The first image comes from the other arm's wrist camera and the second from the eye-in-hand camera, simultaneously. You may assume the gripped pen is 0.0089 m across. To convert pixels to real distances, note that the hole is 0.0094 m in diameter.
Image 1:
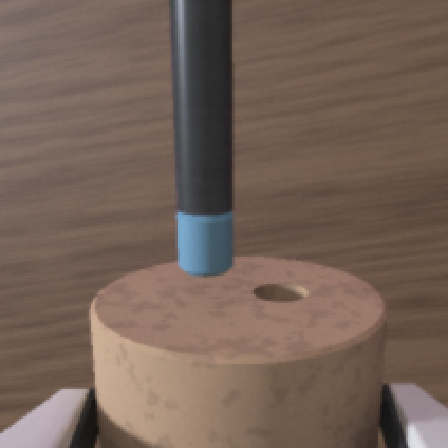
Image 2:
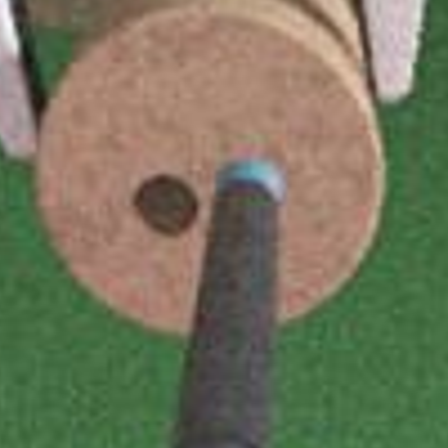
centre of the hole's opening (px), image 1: [280, 292]
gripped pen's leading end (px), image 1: [206, 269]
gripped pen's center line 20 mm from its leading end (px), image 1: [204, 146]
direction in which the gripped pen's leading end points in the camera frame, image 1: [-0.02, 0.93, 0.37]
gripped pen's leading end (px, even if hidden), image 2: [248, 187]
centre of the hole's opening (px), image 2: [165, 206]
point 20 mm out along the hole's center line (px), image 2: [153, 258]
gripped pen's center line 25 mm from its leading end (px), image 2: [242, 247]
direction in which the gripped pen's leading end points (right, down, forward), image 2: [-0.03, -0.35, 0.93]
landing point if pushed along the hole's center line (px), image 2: [248, 176]
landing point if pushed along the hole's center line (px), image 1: [207, 297]
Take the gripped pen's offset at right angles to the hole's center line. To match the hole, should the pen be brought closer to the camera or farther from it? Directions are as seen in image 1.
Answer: Farther
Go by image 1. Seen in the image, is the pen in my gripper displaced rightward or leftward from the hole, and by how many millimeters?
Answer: Leftward, 12.3 mm
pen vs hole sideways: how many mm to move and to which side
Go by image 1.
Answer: 12.3 mm, right
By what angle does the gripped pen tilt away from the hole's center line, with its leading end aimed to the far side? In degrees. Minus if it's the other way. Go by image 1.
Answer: 1
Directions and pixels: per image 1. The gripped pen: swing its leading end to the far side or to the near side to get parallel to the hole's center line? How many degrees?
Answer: 1° to the near side
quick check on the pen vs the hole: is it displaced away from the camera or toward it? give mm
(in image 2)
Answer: toward the camera, 6.3 mm
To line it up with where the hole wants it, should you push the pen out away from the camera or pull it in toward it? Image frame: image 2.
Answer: Push out
